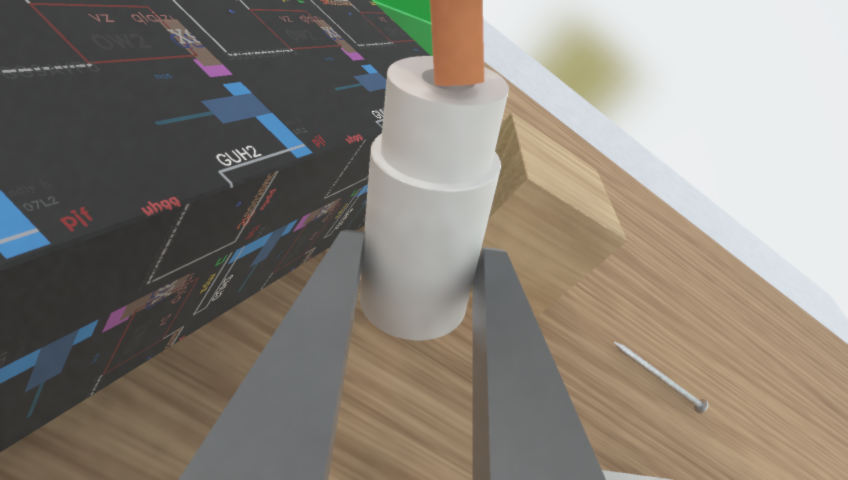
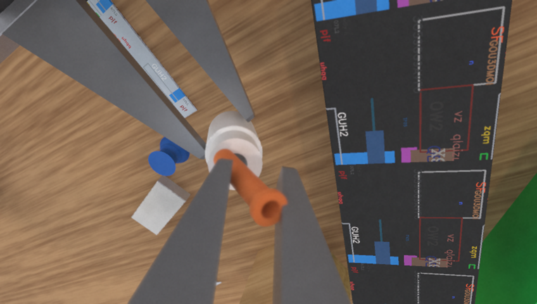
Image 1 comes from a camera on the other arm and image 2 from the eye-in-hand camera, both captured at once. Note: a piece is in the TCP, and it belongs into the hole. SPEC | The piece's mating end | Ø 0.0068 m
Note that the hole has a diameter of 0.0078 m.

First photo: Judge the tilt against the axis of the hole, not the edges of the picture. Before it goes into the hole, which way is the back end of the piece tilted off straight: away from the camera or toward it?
The back end is tilted 16° away from the camera.
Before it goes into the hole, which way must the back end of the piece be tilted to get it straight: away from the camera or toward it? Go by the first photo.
The back end must be tilted 16° toward the camera.
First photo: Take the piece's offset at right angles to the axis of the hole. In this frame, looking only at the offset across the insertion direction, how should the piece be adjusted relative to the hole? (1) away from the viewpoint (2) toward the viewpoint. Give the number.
1
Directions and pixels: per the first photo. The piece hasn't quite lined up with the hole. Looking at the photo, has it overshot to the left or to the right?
It has overshot to the right.
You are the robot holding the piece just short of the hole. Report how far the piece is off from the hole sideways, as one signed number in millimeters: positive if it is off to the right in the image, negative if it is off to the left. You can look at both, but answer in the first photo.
+2 mm
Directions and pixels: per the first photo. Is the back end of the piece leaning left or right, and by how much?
Left, 12°
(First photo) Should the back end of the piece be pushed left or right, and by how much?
Right, 12°
